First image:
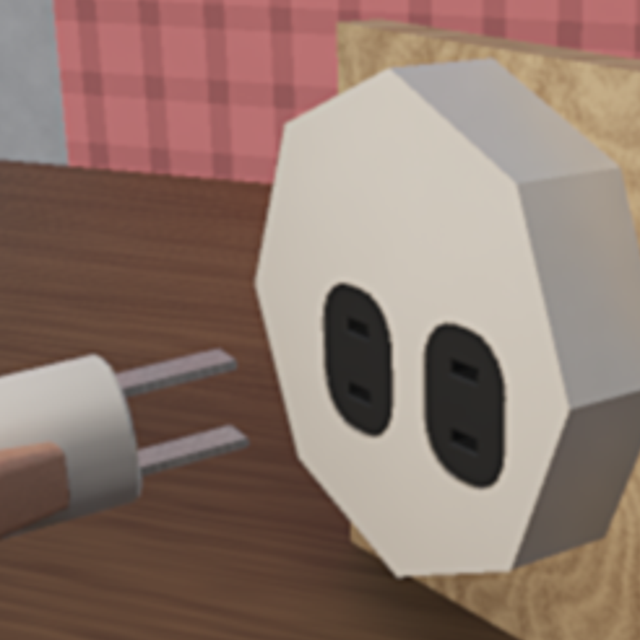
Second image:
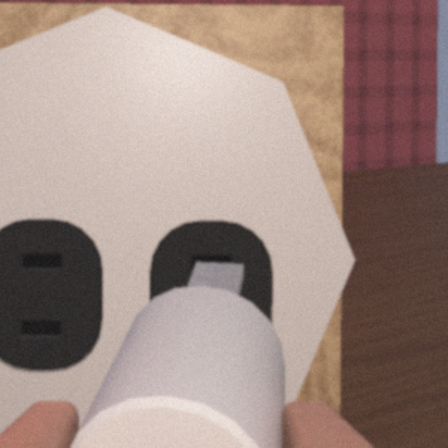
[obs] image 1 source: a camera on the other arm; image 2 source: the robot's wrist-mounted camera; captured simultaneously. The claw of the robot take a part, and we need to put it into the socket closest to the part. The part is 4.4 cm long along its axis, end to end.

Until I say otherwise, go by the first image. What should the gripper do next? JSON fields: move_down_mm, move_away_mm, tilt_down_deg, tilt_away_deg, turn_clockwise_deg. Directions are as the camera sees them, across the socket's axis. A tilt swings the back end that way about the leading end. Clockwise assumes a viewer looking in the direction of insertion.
{"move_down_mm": 10.2, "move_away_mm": 4.1, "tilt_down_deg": -1, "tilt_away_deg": -10, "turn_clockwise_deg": 1}
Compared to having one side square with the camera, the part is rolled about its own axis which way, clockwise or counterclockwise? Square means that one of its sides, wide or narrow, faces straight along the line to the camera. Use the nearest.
Clockwise
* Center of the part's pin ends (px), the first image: [235, 397]
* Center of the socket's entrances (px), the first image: [463, 406]
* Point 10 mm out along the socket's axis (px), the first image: [416, 419]
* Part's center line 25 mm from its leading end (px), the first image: [75, 439]
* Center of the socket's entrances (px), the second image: [211, 297]
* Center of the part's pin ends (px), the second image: [220, 313]
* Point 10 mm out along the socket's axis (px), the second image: [212, 314]
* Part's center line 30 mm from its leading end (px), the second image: [189, 435]
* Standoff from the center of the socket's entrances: 44 mm
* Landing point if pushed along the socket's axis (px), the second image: [210, 238]
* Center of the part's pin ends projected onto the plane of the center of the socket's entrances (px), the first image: [462, 345]
